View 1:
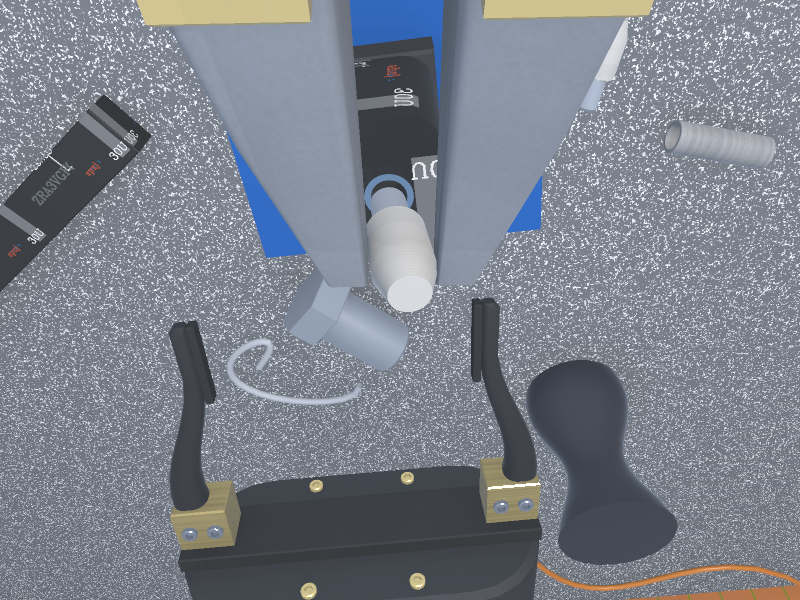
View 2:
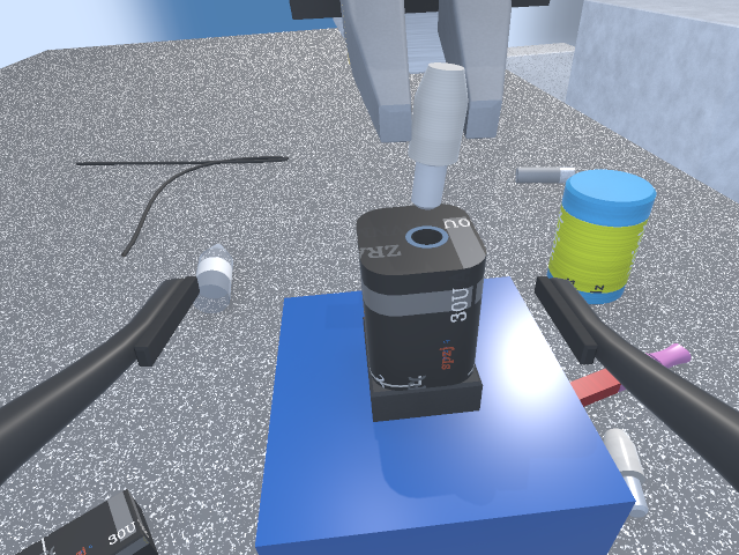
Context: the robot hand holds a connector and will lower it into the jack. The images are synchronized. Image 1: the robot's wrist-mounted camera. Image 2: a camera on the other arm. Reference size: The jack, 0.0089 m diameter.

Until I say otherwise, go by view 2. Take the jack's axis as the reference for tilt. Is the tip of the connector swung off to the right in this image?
No.
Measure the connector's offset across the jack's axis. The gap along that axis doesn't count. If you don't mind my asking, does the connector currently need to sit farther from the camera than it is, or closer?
closer
